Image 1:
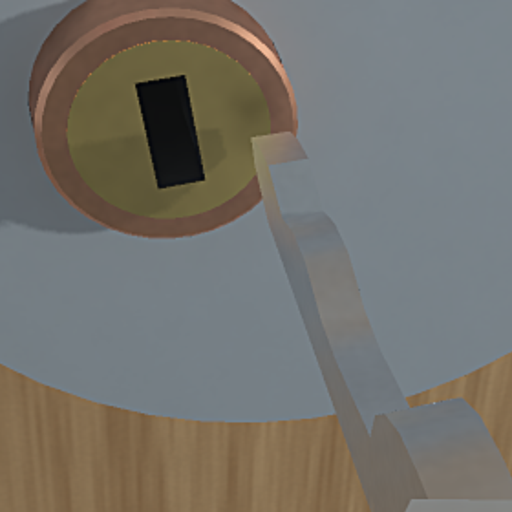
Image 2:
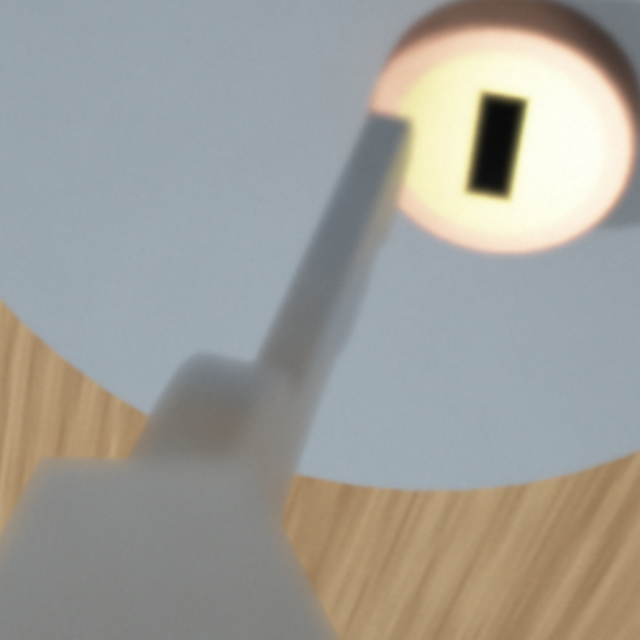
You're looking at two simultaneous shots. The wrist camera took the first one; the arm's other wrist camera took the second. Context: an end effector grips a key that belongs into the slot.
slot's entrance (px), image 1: (171, 133)
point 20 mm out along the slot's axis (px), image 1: (225, 308)
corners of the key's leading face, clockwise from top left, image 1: (251, 137), (289, 131), (292, 159), (254, 165)
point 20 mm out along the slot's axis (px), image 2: (435, 338)
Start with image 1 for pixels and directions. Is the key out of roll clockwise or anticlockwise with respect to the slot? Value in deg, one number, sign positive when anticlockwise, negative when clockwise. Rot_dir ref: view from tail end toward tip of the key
-1
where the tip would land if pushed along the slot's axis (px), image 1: (263, 127)
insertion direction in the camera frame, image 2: [0.32, -0.65, 0.69]
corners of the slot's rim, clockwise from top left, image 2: (479, 87), (531, 96), (512, 202), (462, 193)
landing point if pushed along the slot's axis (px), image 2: (403, 119)
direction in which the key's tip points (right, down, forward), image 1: [-0.32, -0.69, 0.65]
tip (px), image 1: (272, 148)
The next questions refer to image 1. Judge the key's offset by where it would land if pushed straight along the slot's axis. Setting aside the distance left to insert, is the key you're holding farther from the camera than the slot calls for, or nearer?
Farther
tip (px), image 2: (394, 141)
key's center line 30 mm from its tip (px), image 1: (389, 456)
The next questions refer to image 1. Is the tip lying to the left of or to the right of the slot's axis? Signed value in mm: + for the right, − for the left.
6.0
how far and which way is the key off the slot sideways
6.0 mm right
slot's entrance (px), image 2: (496, 146)
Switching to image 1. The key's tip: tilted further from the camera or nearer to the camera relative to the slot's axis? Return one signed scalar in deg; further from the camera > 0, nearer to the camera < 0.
-3
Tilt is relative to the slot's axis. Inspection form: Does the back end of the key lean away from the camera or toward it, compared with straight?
The back end leans 3° away from the camera.
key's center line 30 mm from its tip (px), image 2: (268, 438)
